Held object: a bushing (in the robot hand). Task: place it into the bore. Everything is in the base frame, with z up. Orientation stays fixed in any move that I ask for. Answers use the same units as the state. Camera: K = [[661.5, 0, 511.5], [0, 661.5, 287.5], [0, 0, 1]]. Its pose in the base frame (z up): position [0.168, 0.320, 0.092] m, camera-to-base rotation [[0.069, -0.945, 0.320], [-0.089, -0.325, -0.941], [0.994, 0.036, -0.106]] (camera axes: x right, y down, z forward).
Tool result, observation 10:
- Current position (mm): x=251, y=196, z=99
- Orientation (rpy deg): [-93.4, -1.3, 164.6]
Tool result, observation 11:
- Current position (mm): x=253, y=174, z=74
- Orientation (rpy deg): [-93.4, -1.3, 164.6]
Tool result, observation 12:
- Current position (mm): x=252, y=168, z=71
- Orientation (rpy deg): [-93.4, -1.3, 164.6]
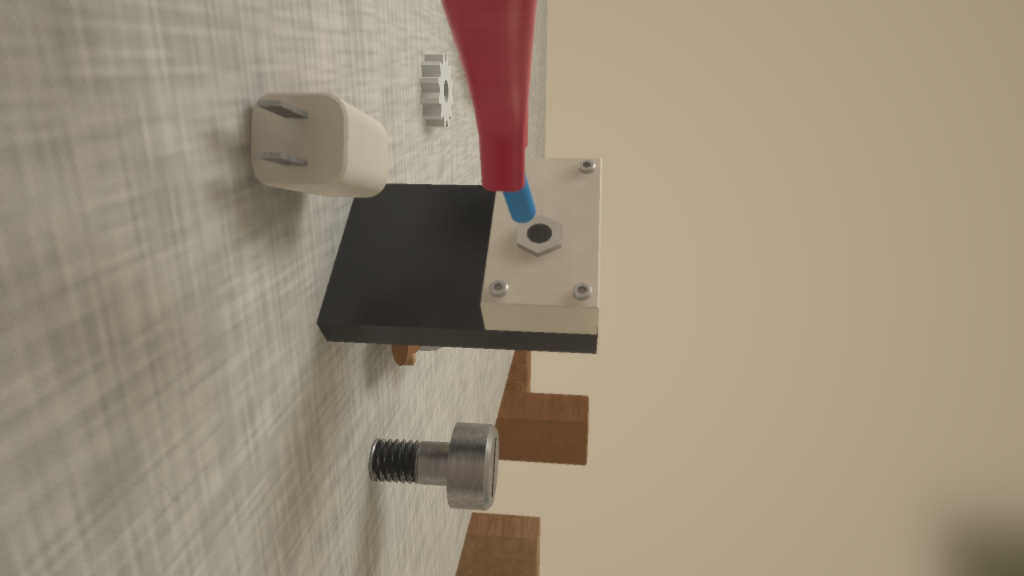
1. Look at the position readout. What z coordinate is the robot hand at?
71
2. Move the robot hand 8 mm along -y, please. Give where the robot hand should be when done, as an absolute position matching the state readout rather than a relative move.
x=252, y=160, z=71
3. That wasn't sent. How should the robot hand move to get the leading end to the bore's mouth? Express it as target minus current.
x=8, y=-34, z=2
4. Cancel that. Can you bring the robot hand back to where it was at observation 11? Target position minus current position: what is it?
x=1, y=6, z=3
